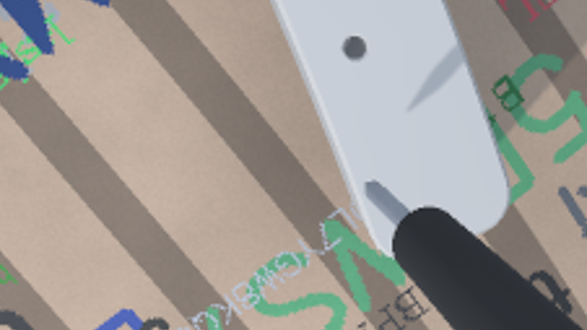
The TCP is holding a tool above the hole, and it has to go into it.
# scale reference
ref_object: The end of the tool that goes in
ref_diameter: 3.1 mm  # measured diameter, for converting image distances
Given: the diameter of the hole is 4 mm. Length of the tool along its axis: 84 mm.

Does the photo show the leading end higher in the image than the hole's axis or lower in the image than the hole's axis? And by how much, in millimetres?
21.7 mm lower
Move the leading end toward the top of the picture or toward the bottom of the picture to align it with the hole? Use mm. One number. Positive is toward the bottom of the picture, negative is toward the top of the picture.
-21.7
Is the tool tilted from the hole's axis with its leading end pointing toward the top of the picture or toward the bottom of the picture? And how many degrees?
0°
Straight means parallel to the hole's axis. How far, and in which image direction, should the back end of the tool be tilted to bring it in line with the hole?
7° to the left
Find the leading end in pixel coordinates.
(366, 183)
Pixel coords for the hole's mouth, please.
(355, 47)
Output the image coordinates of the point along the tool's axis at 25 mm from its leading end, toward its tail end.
(411, 227)
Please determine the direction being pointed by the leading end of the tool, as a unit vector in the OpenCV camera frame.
[0.00, -0.27, 0.96]
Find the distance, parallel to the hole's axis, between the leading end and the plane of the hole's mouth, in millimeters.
Hard to tell when looking along the axis: about 4 to 21 mm. A side view would help.
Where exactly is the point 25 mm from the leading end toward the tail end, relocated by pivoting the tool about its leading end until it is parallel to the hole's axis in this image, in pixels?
(392, 225)
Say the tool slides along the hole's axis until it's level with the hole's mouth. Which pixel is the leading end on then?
(358, 170)
